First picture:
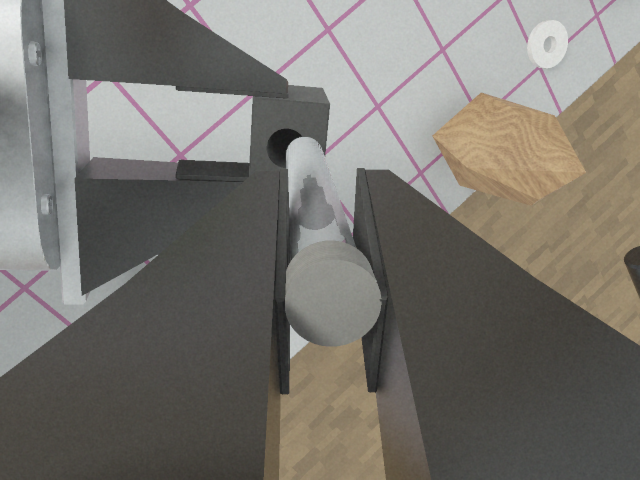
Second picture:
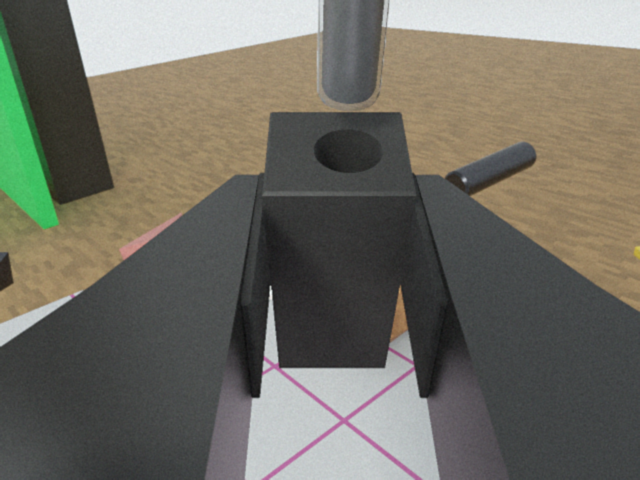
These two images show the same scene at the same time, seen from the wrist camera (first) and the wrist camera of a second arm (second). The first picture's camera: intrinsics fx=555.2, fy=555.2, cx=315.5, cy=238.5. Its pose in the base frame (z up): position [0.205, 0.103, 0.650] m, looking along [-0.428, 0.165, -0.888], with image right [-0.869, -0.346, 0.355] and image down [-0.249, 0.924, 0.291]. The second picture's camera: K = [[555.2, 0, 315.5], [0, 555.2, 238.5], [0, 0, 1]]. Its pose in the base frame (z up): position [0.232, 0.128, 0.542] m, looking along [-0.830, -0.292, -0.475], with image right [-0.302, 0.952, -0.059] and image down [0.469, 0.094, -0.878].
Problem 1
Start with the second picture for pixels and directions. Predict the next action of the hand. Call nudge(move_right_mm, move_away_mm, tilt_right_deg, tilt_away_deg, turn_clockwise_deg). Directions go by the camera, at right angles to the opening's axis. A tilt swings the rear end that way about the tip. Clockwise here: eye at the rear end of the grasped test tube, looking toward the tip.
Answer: nudge(0.4, -4.5, -1, -2, 0)
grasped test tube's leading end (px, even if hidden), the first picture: x=304, y=154
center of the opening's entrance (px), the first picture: x=286, y=148
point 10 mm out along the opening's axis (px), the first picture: x=285, y=156
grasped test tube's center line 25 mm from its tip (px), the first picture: x=309, y=180
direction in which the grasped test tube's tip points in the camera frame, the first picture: [-0.06, -0.35, 0.93]
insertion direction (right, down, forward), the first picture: [-0.03, -0.34, 0.94]
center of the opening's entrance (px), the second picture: x=348, y=150
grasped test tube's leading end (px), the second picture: x=348, y=95
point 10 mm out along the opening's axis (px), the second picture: x=351, y=90
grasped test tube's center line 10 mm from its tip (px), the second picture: x=352, y=28
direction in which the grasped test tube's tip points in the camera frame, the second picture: [-0.01, 0.70, 0.71]
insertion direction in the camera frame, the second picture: [0.00, 0.68, 0.74]
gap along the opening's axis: 6.3 mm
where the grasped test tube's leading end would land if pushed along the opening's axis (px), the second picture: x=346, y=131
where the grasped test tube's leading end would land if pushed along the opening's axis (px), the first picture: x=304, y=149
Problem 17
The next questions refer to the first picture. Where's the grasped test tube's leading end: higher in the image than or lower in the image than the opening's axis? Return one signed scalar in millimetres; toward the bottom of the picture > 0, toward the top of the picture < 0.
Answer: 0.3
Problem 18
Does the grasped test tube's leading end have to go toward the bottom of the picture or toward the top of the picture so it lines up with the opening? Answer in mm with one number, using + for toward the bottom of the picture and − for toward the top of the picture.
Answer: -0.3
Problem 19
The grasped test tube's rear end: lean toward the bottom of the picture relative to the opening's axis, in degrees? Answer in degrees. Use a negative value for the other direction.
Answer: 1
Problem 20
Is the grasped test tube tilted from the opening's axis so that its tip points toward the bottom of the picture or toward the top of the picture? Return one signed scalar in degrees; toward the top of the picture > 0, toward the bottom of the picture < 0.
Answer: 1
